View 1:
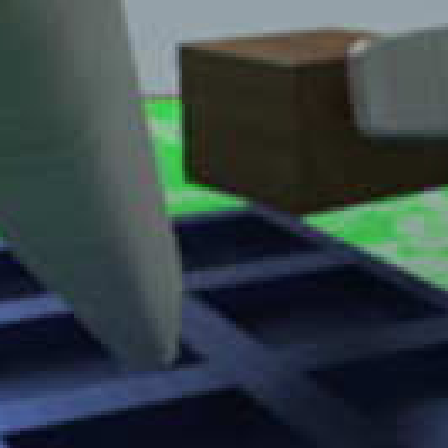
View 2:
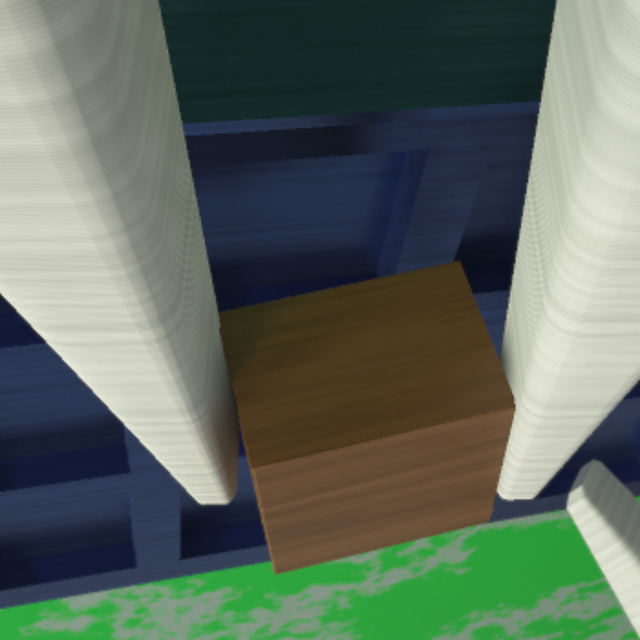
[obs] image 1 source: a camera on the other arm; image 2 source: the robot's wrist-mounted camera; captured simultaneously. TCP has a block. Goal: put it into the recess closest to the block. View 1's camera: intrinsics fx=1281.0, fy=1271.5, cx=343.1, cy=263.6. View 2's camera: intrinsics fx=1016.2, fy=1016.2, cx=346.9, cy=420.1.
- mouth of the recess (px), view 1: x=316, y=301
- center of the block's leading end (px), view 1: x=317, y=184
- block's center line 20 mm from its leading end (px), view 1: x=315, y=47
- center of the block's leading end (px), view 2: x=341, y=355
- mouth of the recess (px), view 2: x=298, y=244
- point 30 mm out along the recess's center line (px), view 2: x=355, y=433
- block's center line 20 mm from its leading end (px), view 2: x=384, y=495
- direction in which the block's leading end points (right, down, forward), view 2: [-0.25, -0.83, 0.49]
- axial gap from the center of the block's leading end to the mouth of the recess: 18.6 mm
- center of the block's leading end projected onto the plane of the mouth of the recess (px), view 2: x=307, y=244
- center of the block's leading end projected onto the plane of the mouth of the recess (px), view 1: x=319, y=304

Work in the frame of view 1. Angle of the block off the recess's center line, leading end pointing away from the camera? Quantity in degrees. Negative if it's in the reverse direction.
0

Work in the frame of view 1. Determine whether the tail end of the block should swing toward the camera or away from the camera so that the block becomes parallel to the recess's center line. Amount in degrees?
0 degrees

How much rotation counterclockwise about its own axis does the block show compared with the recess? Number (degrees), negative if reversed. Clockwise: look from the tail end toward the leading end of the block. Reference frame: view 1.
10

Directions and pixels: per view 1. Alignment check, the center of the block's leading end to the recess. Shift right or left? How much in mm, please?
left, 0.4 mm

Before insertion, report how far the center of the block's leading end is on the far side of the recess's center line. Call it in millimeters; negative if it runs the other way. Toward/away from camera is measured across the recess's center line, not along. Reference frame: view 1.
-1.2

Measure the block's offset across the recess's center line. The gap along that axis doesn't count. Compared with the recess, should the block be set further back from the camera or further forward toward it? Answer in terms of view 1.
Further back
